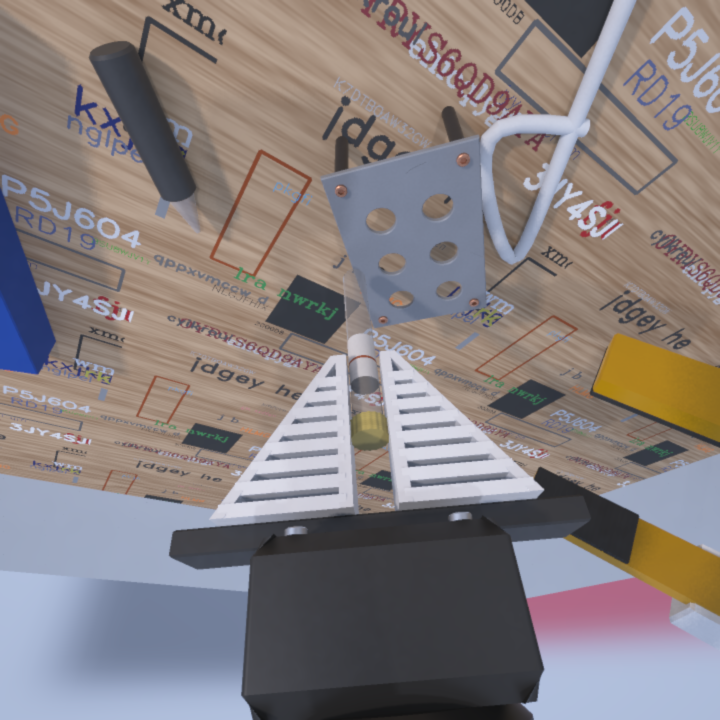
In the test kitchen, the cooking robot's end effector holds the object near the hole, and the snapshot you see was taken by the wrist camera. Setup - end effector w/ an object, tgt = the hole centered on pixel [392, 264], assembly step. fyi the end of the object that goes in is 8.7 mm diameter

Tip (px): (354, 277)
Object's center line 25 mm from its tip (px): (358, 320)
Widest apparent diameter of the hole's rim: 27 px
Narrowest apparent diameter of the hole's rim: 21 px
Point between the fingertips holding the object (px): (363, 362)
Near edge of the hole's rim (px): (392, 254)
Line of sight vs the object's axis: 36 degrees
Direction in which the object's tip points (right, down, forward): [-0.07, -0.72, 0.69]
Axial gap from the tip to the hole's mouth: 7 mm
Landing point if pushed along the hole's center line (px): (353, 264)
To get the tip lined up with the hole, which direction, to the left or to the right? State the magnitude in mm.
Right, 15 mm
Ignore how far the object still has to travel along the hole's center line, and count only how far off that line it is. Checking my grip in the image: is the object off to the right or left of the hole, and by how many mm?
Left, 15 mm
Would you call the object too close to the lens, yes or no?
Yes
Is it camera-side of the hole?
Yes.
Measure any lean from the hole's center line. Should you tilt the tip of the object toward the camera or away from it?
toward
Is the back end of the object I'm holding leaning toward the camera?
Yes.
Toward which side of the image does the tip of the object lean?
Left
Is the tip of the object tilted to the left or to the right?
The tip is tilted to the left.
